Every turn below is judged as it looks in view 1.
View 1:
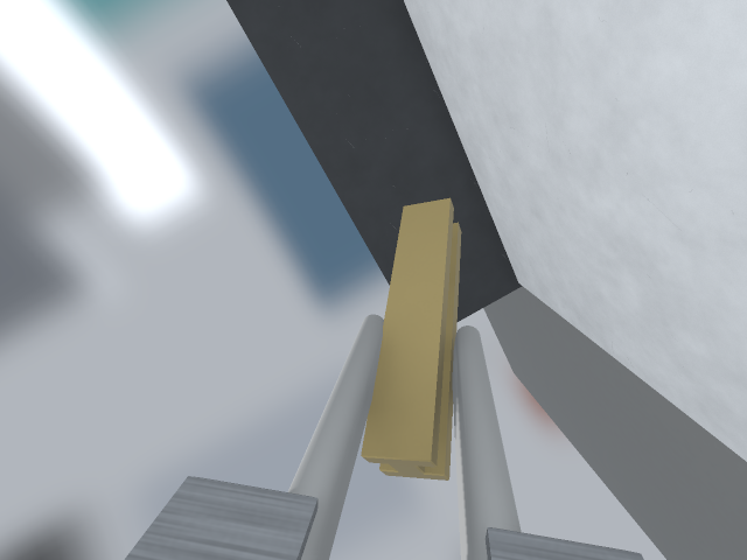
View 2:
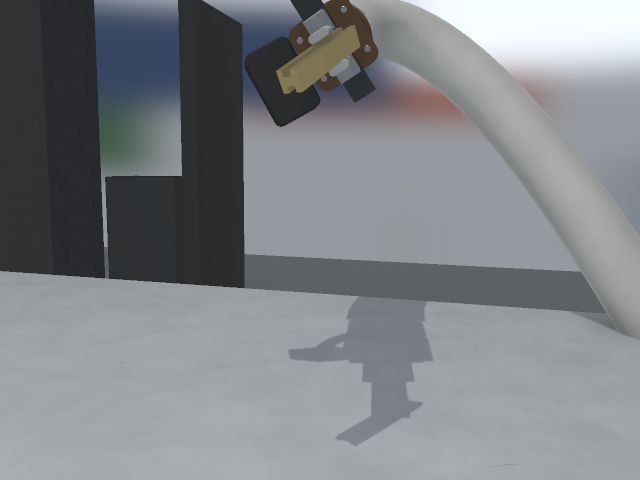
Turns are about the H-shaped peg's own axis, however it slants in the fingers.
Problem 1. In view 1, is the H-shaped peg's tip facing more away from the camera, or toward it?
away
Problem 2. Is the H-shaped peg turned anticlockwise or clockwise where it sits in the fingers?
anticlockwise
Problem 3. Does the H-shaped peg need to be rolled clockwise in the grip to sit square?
yes
